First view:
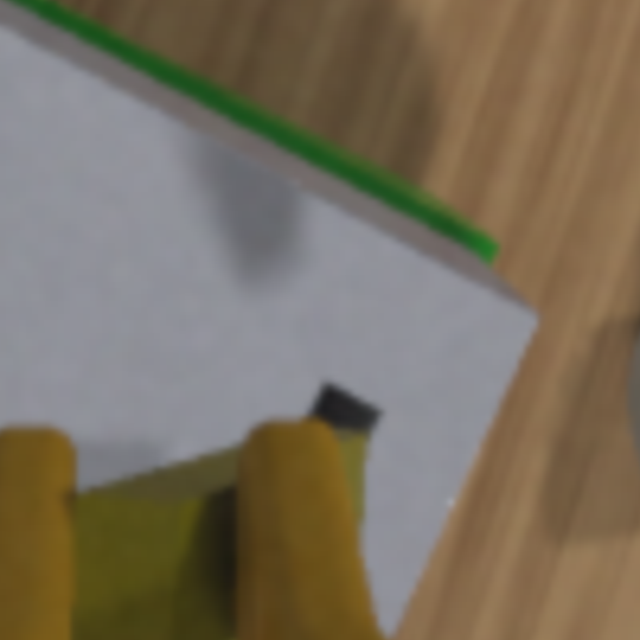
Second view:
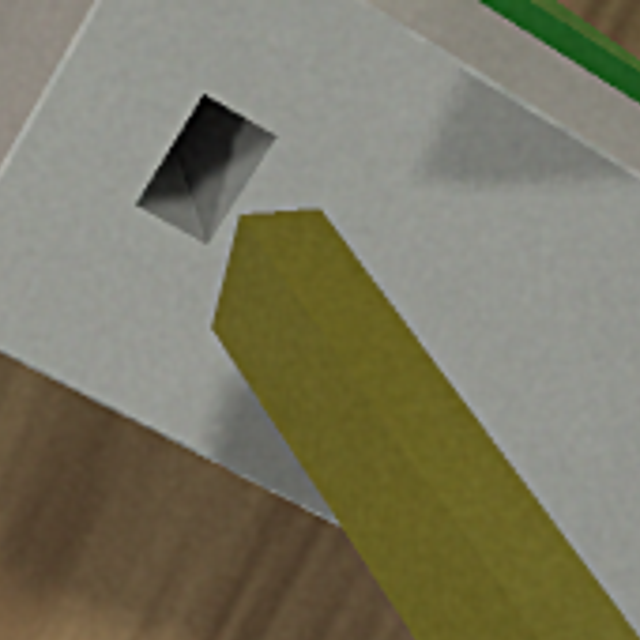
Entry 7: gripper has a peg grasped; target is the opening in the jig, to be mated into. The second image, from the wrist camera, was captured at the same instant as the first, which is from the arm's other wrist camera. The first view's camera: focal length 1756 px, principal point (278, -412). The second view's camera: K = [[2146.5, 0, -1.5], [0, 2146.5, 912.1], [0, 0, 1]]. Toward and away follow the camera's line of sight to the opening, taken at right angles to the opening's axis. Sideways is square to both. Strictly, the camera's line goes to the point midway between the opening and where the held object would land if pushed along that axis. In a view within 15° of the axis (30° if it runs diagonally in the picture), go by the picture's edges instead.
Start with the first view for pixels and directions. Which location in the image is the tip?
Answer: (331, 484)
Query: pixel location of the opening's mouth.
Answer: (332, 441)
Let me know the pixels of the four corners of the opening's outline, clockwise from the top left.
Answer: (325, 379), (383, 411), (339, 503), (280, 471)
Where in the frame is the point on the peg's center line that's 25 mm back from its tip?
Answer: (268, 515)
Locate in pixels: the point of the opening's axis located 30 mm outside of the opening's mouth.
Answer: (383, 564)
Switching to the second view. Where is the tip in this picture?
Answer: (264, 269)
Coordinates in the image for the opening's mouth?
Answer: (205, 170)
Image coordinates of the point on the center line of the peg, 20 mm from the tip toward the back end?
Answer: (406, 471)
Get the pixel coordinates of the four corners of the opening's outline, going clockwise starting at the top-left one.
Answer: (203, 93), (277, 136), (207, 245), (135, 204)
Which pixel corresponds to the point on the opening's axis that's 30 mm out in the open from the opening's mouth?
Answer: (275, 366)
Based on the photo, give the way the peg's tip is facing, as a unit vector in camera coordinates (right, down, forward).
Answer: [-0.33, -0.75, 0.57]
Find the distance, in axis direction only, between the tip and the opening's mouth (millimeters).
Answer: 14.4
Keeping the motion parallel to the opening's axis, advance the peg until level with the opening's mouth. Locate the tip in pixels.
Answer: (231, 183)
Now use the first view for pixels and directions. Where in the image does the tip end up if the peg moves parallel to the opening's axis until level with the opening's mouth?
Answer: (311, 432)
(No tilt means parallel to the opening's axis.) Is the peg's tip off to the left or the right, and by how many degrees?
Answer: The right, 11°
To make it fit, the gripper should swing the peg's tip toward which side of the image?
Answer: Left
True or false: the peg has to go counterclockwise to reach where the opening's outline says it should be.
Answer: False.
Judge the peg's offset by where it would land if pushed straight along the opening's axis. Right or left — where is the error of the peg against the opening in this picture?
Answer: Left
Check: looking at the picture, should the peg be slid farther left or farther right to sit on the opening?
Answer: Farther right
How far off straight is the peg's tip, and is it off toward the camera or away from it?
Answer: 18°, away from the camera
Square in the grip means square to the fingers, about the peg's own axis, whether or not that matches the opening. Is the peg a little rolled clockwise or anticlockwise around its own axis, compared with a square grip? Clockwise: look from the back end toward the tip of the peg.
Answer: clockwise
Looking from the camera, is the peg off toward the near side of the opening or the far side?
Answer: Near side
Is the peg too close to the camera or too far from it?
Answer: Too close
